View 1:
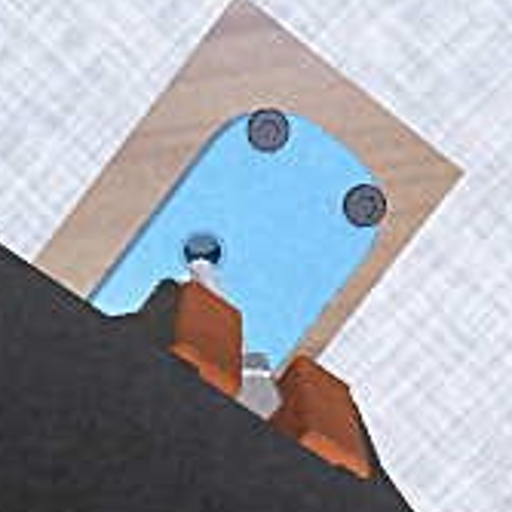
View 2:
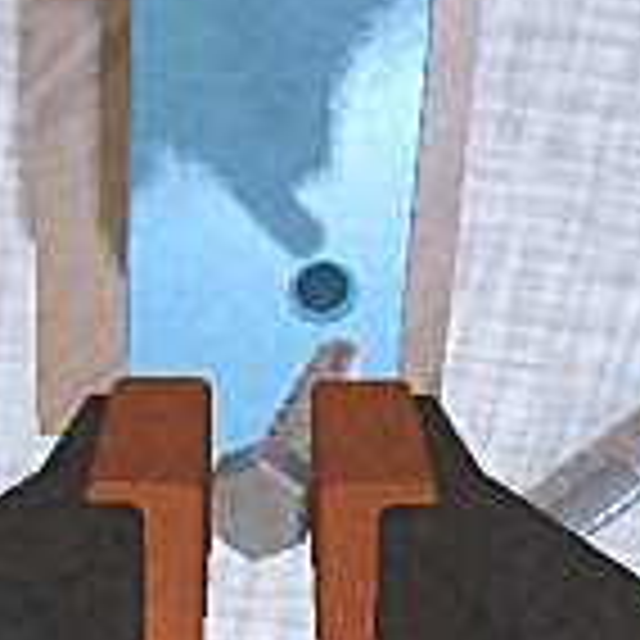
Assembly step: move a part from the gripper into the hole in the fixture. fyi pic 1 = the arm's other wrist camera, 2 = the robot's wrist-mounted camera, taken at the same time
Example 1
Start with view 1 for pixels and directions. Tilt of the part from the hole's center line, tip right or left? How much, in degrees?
8 deg left
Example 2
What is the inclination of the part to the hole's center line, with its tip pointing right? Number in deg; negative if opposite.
-8
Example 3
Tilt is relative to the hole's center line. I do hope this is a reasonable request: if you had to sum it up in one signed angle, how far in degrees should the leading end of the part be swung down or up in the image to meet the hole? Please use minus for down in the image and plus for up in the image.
-16°
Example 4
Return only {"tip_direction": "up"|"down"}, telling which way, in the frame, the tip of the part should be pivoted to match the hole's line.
{"tip_direction": "down"}
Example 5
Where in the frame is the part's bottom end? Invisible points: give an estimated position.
(199, 274)
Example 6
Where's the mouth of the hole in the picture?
(202, 252)
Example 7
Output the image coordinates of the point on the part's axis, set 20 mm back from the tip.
(223, 338)
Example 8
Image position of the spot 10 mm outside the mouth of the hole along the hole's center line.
(202, 261)
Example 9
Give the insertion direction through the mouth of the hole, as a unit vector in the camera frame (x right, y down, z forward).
[-0.05, -0.12, 0.99]
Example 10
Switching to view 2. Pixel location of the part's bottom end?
(338, 361)
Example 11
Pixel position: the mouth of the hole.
(323, 292)
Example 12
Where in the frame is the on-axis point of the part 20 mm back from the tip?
(296, 436)
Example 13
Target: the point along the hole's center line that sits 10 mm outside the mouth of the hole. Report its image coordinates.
(331, 333)
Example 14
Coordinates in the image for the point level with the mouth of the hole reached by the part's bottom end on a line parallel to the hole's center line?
(323, 284)
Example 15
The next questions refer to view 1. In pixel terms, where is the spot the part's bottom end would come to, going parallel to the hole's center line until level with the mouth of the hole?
(199, 257)
